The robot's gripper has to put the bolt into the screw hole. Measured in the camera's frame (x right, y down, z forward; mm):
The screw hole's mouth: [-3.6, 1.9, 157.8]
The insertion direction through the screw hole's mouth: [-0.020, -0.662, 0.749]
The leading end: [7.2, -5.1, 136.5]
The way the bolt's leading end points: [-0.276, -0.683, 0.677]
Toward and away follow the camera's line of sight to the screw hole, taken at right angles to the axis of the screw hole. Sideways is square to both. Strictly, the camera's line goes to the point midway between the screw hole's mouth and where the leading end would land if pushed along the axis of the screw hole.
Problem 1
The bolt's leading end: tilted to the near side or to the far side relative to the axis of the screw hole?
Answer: Near side

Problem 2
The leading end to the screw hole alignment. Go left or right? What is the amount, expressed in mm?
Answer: 11.4 mm left

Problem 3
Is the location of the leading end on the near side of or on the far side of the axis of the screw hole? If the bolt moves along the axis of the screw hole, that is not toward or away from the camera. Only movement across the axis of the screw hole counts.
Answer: Near side

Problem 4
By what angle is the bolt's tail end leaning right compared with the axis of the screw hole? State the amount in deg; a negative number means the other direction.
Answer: 14.7
